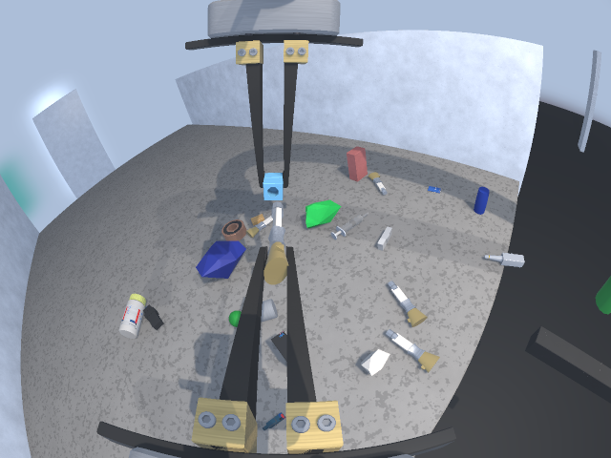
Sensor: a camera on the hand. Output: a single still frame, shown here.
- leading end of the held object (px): x=277, y=206
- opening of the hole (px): x=273, y=192
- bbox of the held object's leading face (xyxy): [272, 201, 282, 210]
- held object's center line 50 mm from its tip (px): x=276, y=248
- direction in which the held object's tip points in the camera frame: [-0.07, -0.60, 0.79]
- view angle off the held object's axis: 32°
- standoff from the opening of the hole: 10.4 mm
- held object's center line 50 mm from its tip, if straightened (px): x=275, y=244
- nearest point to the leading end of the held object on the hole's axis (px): x=272, y=198
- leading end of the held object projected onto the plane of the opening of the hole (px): x=278, y=200
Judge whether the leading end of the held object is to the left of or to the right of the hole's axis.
right
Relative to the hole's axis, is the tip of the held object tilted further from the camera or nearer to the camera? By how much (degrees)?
nearer, 3°
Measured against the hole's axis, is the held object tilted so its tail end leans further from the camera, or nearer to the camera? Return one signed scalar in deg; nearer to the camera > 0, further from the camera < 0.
-3
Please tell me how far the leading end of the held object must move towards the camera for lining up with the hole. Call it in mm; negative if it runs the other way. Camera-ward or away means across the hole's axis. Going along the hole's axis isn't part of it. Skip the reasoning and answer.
6.9
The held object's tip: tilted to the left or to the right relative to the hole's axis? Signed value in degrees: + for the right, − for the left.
-1
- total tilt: 3°
